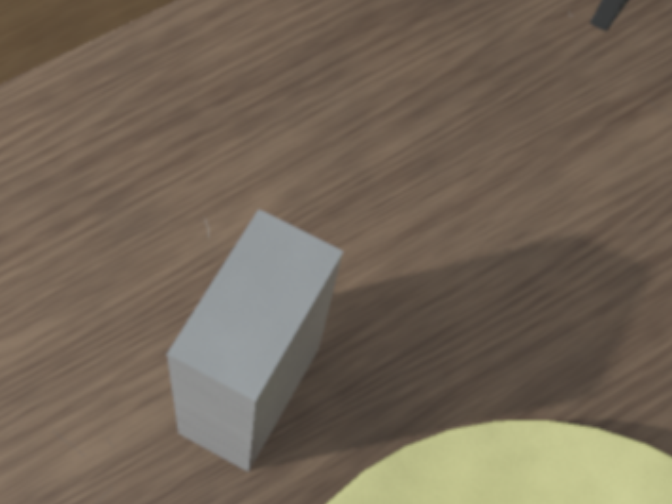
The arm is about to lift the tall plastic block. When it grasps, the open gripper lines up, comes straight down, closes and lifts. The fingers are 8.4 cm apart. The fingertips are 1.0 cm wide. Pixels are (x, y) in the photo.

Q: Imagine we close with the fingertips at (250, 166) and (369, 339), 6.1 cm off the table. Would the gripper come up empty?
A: Yes
